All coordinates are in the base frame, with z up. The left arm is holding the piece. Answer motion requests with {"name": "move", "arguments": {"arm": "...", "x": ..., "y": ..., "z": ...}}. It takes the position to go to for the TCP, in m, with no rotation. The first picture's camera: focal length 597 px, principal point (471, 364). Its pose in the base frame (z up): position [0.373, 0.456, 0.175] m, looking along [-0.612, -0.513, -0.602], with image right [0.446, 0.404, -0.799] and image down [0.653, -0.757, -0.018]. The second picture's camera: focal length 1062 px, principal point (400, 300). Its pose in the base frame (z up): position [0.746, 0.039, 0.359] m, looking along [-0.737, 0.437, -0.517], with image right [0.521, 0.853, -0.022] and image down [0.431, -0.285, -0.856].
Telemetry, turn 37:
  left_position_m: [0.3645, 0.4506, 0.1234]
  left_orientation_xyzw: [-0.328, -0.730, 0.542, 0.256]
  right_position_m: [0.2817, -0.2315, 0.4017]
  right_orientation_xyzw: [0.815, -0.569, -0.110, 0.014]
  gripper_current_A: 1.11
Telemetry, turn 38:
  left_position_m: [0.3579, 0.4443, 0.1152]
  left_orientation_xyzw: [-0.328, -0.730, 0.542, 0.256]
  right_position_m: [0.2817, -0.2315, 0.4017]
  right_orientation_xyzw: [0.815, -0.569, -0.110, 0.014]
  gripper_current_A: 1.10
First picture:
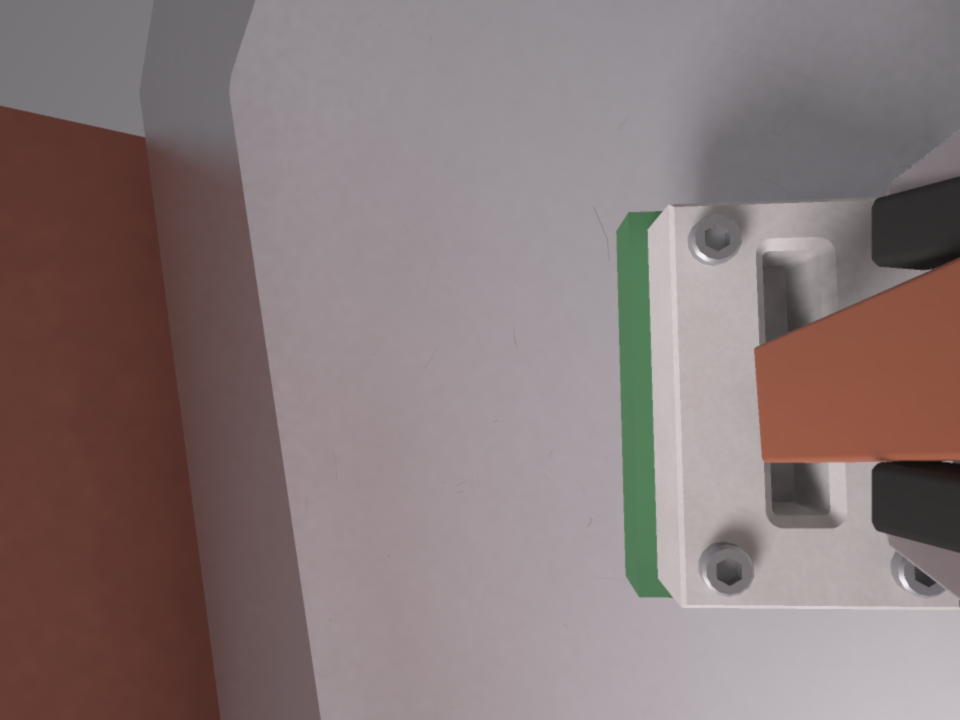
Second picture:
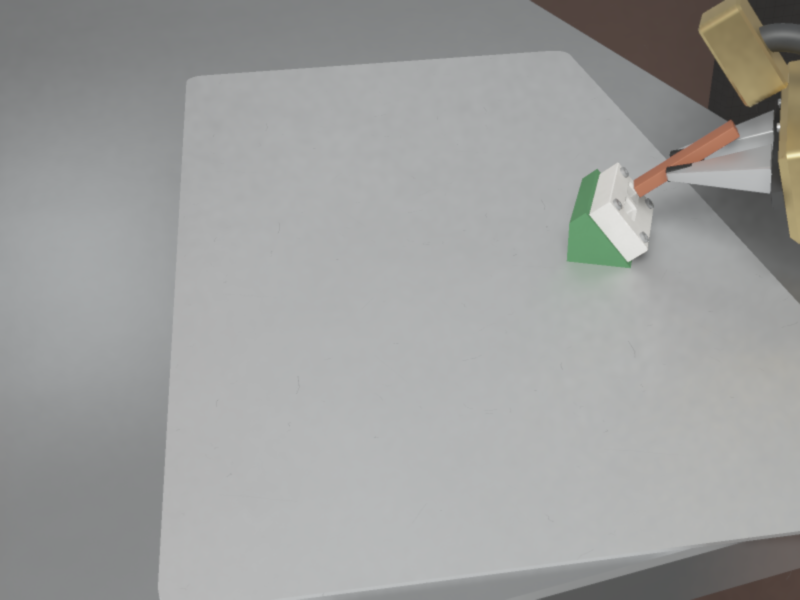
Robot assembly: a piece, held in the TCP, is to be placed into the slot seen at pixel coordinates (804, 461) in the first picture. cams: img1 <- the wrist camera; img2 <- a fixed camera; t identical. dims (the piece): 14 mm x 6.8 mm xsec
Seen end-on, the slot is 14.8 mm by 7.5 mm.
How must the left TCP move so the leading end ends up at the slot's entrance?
{"name": "move", "arguments": {"arm": "left", "x": 0.3618, "y": 0.4373, "z": 0.1063}}
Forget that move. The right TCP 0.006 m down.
{"name": "move", "arguments": {"arm": "right", "x": 0.2817, "y": -0.2315, "z": 0.3957}}
